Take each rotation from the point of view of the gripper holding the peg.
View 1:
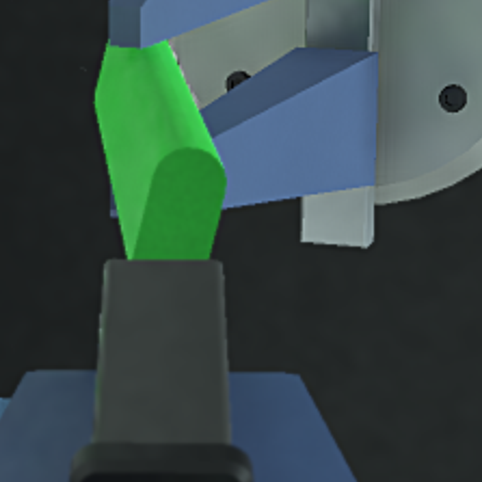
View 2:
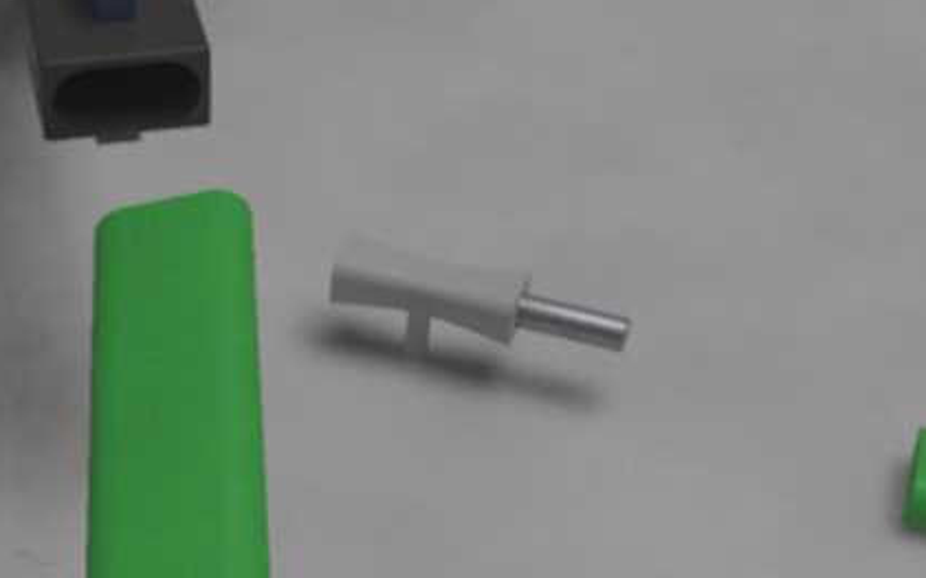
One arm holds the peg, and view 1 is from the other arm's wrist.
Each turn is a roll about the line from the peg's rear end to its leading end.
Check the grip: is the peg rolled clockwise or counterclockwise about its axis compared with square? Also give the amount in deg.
14° counterclockwise
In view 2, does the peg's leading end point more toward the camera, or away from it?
away
